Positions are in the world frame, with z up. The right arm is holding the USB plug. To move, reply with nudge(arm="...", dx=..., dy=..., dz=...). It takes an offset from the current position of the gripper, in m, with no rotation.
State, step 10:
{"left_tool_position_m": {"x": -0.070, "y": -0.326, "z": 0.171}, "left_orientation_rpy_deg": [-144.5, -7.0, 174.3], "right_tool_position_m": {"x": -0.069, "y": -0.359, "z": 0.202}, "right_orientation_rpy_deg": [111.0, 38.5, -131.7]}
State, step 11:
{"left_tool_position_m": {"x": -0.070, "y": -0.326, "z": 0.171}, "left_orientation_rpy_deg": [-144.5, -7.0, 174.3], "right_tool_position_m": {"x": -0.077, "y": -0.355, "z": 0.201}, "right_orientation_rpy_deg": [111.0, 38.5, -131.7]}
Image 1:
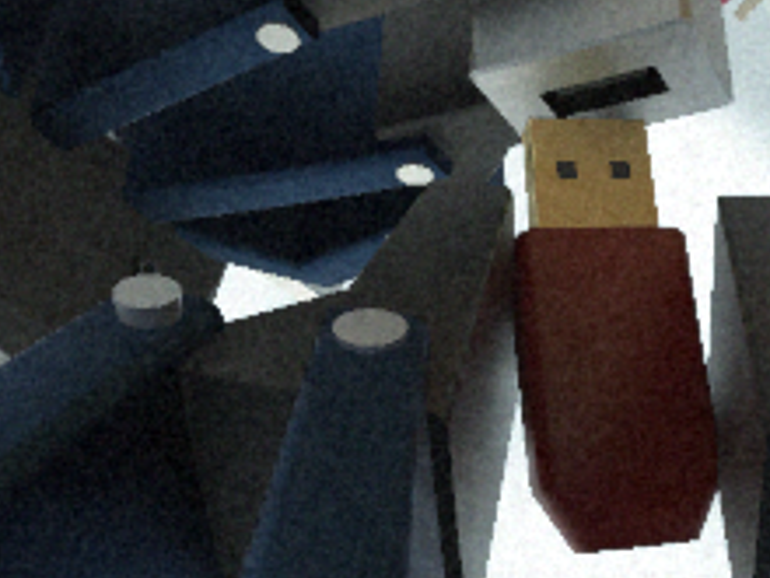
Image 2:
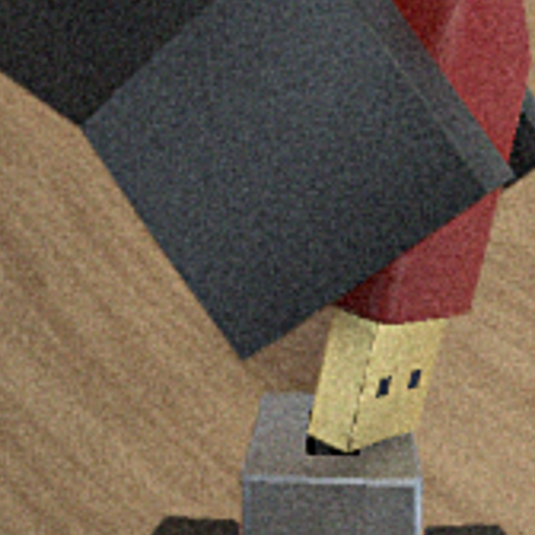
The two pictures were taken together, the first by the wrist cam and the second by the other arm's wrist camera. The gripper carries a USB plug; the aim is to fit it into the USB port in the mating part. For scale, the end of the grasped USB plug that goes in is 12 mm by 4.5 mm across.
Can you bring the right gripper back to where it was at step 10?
nudge(arm="right", dx=0.008, dy=-0.004, dz=0.001)
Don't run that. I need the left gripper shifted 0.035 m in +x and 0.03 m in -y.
nudge(arm="left", dx=0.035, dy=-0.030, dz=0.000)
